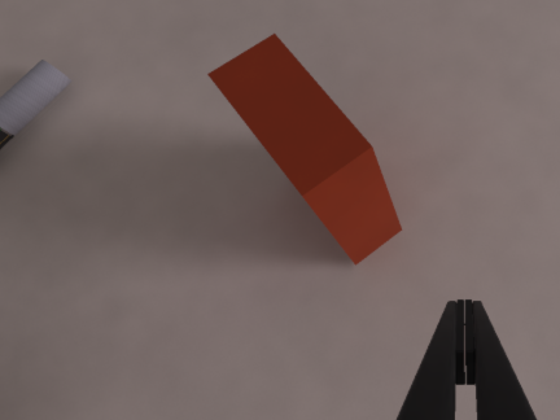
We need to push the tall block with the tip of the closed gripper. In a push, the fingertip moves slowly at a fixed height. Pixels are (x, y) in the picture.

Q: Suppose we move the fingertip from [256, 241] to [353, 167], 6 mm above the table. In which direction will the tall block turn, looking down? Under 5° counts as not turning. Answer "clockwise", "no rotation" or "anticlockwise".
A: clockwise

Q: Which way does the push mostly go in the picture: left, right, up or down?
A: right
